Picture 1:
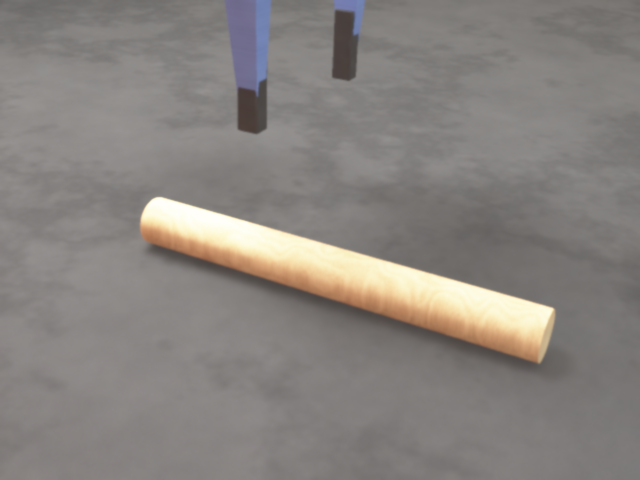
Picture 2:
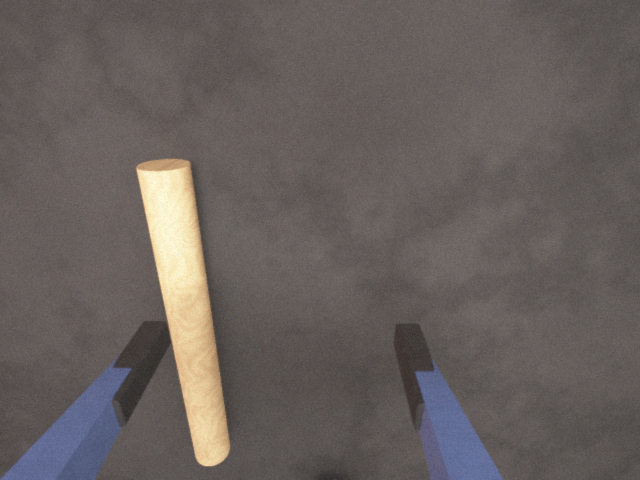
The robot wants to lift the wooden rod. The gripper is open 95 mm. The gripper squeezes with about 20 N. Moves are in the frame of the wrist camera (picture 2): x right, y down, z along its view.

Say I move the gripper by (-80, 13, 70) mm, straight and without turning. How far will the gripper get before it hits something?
All the way

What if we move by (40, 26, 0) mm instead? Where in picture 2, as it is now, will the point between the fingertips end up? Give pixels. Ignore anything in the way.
(375, 394)

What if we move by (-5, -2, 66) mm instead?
(284, 302)

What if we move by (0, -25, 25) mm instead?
(287, 268)

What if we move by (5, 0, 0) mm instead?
(292, 333)

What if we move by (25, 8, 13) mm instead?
(338, 342)

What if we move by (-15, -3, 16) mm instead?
(253, 319)

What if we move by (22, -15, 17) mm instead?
(332, 292)

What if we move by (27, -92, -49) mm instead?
(355, 58)
